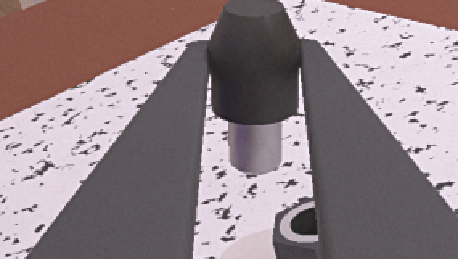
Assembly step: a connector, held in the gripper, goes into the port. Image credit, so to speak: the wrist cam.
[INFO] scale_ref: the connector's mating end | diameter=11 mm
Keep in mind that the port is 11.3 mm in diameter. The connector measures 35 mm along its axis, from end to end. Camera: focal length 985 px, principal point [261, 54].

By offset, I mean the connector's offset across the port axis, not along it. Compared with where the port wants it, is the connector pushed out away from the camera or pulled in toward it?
Pushed out

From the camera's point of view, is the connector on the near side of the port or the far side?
The far side.

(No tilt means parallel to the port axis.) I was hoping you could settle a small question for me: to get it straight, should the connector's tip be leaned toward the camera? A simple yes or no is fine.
Yes

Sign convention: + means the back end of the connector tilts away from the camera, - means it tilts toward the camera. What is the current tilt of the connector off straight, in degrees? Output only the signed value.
-2

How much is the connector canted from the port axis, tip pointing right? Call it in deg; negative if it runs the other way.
-13

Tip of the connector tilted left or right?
Left
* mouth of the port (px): [316, 220]
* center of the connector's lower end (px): [255, 166]
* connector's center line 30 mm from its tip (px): [254, 32]
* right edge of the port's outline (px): [342, 213]
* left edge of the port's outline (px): [289, 227]
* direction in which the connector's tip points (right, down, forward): [0.01, 0.92, 0.39]
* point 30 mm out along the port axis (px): [284, 91]
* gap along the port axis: 12.8 mm
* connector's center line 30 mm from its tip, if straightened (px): [220, 34]
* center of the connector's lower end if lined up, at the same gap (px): [302, 167]
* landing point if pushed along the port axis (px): [269, 218]
